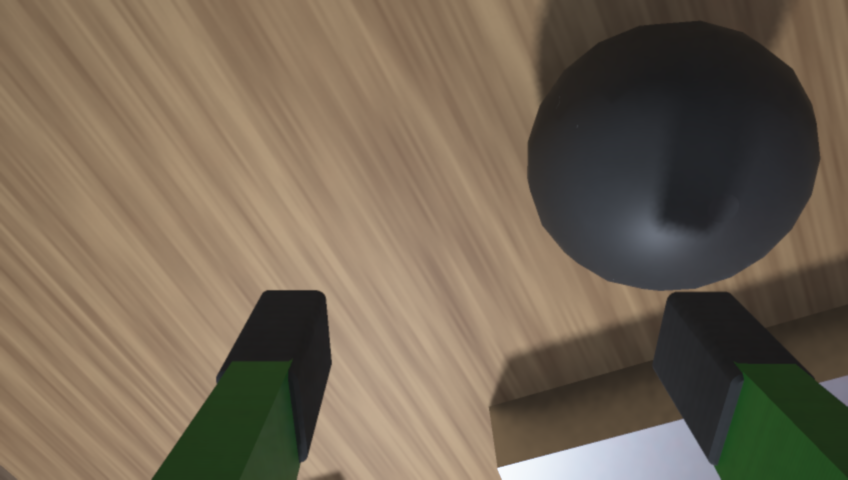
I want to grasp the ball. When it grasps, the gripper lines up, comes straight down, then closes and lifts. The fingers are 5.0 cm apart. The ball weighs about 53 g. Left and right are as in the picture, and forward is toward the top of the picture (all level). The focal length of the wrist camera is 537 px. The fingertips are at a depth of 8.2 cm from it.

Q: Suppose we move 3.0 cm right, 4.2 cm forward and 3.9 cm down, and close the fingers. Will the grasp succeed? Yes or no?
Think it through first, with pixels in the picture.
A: Open fingertips: (507, 22) and (778, 22)
Their height above the table: 3.1 cm
Way in: a finger hits the ball at (787, 65).
Answer: No

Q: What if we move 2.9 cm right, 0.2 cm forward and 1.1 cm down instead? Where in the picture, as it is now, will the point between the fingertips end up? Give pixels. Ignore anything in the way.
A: (656, 282)

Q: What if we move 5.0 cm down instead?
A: (471, 208)

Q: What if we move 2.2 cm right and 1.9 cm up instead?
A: (694, 419)

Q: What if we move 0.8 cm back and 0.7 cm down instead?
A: (486, 345)

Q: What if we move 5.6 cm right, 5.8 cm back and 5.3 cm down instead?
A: (658, 393)

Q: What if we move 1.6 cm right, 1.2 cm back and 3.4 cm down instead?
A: (544, 286)

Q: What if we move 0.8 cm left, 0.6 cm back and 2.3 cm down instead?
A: (439, 289)

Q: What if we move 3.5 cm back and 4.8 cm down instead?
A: (466, 336)
